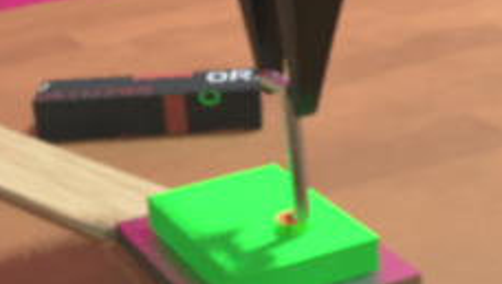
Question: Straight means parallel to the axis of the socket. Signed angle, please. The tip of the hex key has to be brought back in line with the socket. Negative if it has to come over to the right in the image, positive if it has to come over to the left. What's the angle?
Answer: 2°

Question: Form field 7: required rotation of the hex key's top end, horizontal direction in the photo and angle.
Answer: Right, 2°

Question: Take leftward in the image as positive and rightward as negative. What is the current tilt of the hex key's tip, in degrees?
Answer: -2°

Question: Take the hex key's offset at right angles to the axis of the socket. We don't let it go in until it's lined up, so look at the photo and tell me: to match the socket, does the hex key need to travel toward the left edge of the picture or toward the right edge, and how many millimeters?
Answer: Toward the left edge, 2.5 mm

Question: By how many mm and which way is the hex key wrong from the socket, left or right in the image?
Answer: 2.5 mm right
